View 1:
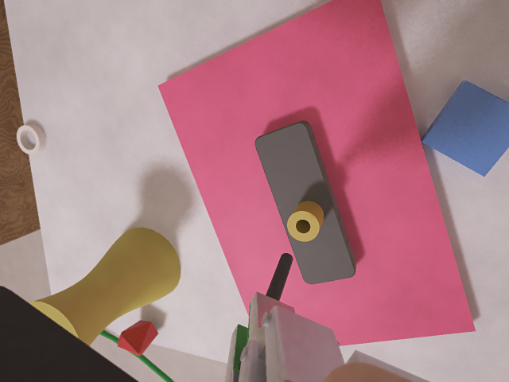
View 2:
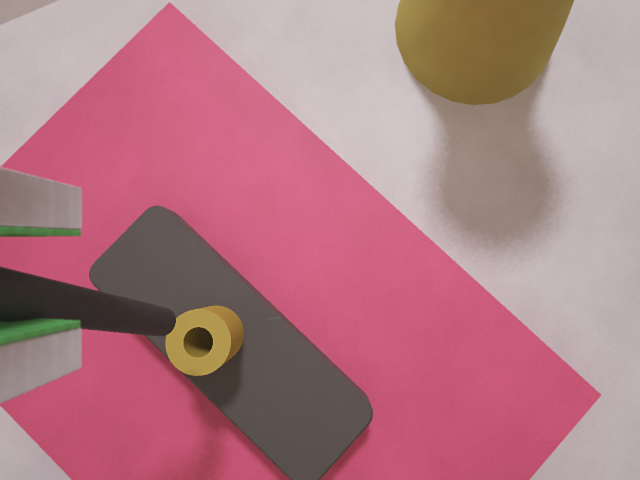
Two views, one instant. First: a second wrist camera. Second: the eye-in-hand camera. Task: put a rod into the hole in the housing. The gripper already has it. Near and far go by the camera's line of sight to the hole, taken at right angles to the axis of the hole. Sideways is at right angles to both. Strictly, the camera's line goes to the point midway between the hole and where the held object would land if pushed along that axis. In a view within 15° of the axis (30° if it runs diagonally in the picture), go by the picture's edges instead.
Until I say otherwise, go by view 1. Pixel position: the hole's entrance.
(303, 226)
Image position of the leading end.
(287, 257)
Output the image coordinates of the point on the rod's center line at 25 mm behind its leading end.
(275, 289)
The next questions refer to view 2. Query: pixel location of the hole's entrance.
(198, 342)
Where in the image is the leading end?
(163, 321)
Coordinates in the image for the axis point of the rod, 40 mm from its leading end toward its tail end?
(41, 301)
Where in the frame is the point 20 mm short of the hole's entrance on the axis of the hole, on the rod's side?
(175, 352)
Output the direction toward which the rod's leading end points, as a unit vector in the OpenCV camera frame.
[0.09, 0.25, 0.96]
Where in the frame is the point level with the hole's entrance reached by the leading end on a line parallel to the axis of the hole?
(197, 313)
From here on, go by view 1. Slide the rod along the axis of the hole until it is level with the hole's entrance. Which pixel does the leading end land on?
(297, 237)
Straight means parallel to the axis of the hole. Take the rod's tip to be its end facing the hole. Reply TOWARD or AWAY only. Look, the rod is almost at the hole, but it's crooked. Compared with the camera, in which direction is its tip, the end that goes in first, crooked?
TOWARD
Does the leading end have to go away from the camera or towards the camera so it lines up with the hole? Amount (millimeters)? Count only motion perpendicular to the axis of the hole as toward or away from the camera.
towards, 8.3 mm
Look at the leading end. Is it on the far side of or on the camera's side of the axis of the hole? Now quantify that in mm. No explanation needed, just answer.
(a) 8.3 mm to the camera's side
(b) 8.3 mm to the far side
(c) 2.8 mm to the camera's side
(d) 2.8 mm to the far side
b
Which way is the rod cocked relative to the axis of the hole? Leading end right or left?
left
